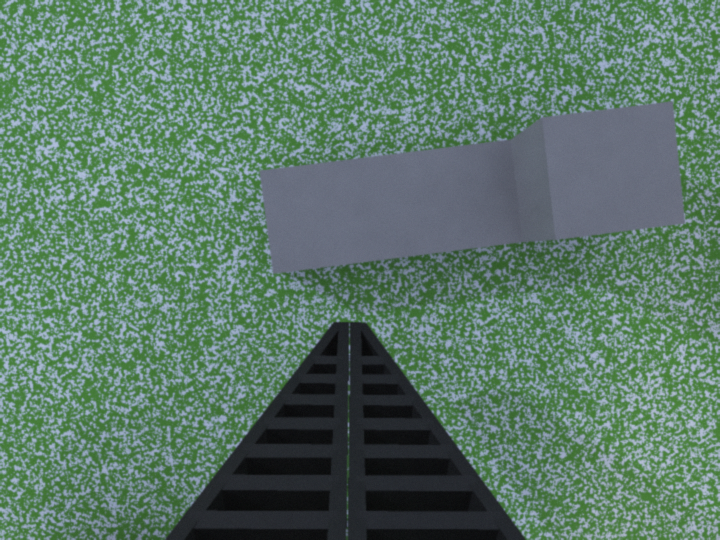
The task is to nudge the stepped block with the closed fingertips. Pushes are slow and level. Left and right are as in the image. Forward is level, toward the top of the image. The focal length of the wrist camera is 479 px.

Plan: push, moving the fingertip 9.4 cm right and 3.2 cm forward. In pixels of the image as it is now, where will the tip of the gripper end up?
[657, 232]

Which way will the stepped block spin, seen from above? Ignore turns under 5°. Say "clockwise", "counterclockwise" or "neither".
neither

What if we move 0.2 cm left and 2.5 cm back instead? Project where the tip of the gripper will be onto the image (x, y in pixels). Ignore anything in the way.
[341, 419]

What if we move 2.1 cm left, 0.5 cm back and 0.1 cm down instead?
[281, 353]

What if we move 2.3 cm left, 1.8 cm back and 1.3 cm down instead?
[280, 386]

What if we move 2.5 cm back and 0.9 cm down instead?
[349, 410]
